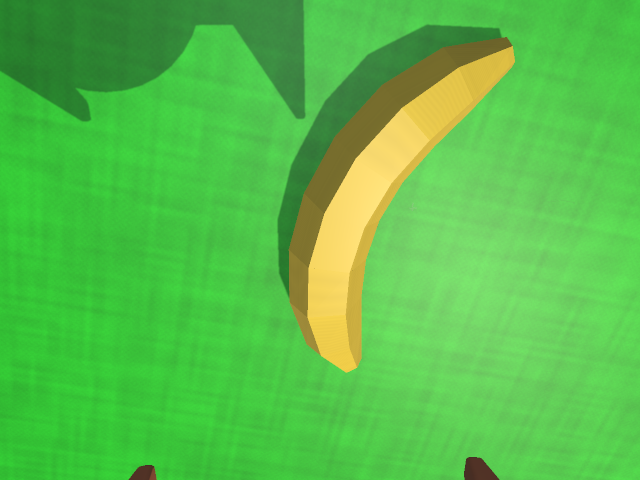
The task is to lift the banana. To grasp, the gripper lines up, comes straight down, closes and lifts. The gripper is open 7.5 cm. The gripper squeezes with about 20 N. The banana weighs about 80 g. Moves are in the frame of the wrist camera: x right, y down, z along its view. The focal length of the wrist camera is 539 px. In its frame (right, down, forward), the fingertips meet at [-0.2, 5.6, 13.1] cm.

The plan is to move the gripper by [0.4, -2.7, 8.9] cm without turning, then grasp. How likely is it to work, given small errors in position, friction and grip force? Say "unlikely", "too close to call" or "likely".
too close to call

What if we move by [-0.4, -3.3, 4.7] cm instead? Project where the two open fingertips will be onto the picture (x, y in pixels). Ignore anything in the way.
[188, 311] and [415, 307]
